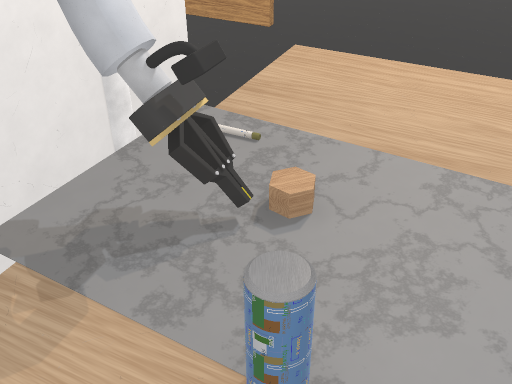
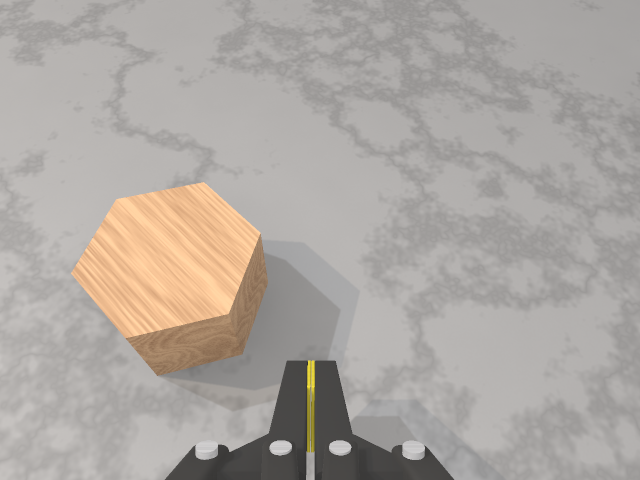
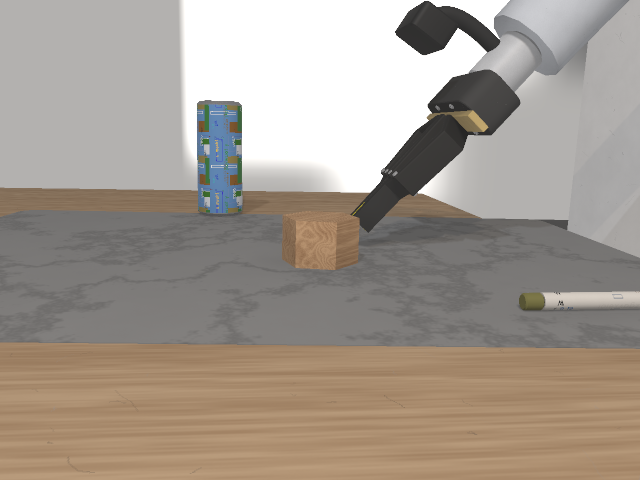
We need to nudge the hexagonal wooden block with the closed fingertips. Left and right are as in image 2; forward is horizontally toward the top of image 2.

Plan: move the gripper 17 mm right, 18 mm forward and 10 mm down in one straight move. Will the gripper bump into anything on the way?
No.

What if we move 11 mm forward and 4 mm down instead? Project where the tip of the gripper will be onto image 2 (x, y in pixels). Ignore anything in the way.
(311, 360)

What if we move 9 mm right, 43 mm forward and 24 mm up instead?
(339, 232)

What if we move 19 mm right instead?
(371, 390)

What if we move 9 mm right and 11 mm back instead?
(340, 427)

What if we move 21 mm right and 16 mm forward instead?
(376, 342)

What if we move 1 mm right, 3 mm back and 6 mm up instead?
(315, 394)
